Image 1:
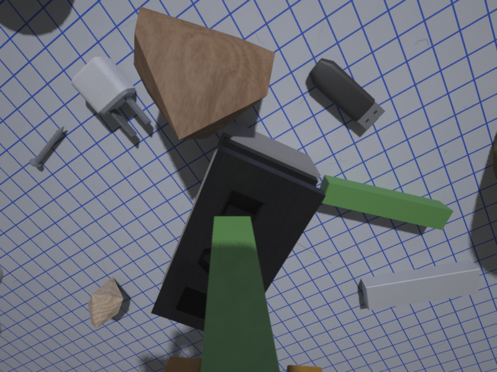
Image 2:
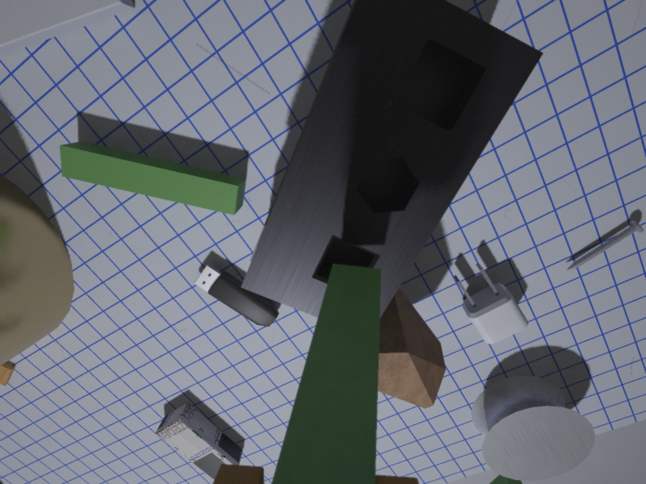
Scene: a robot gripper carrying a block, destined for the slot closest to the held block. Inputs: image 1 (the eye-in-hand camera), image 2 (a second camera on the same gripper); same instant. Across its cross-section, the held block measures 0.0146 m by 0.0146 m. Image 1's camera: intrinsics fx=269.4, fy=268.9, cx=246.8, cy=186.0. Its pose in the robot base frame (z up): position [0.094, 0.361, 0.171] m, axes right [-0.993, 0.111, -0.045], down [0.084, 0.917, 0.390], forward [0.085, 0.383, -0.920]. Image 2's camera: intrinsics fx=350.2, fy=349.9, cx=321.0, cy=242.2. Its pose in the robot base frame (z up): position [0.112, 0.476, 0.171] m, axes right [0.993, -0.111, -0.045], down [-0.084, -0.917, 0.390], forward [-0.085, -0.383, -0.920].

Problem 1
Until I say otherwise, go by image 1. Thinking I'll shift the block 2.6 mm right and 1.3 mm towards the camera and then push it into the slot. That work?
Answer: Not yet. Tilt the block's rear end 6.4° left and 4.1° away from the camera, pivoting on its tip. Turn it 21.5° clockwise, as seen from its rear end. Then make that move, and guide it straight in.
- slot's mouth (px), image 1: (241, 212)
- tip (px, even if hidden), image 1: (232, 231)
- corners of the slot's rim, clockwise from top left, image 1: (231, 192), (263, 205), (249, 232), (219, 219)
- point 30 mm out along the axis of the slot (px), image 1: (235, 252)
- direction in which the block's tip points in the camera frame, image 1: [-0.08, -0.34, 0.94]
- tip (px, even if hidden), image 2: (355, 285)
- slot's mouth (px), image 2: (345, 266)
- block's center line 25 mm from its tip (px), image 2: (347, 340)
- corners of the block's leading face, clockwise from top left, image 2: (334, 264), (379, 269), (374, 306), (332, 300)
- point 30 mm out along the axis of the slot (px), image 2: (347, 316)
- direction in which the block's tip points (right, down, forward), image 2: [0.16, -0.43, 0.89]
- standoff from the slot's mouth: 14.9 mm
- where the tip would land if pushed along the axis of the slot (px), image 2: (353, 264)
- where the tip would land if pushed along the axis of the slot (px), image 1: (235, 214)
